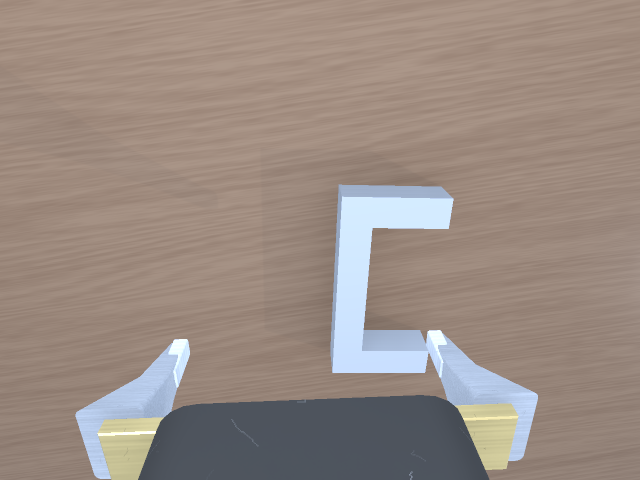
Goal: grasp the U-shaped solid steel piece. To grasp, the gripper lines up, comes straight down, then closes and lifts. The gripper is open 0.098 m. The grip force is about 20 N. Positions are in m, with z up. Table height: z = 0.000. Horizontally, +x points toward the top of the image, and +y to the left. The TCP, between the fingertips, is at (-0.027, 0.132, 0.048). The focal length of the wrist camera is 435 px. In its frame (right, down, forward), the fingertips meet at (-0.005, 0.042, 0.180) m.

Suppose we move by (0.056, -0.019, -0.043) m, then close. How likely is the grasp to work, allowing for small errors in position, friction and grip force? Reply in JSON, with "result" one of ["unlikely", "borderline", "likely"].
{"result": "unlikely"}

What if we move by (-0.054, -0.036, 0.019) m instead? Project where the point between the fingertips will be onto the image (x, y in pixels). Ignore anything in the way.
(396, 470)

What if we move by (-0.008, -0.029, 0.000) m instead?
(376, 355)
